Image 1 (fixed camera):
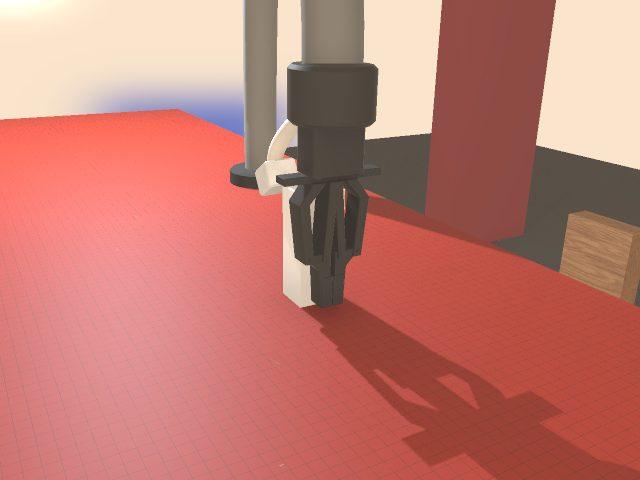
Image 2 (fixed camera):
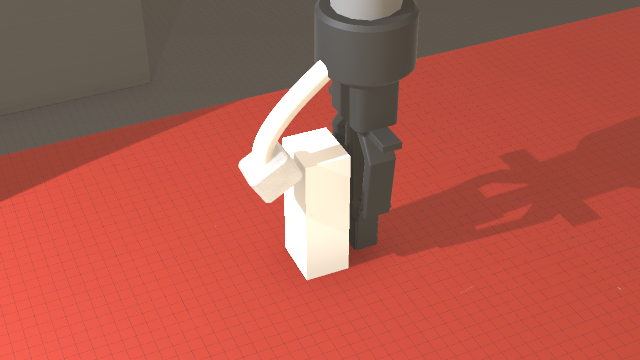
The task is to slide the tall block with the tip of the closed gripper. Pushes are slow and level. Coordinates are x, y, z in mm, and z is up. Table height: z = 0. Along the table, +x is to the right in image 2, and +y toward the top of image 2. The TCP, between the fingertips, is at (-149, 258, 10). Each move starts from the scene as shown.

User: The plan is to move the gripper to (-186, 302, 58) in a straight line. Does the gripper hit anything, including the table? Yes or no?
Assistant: Yes

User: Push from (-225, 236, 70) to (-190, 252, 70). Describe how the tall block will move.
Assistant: It starts to tip over.

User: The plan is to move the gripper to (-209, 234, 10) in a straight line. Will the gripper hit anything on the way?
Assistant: Yes

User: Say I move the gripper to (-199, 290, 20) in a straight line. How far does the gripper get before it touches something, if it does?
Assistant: About 10 mm
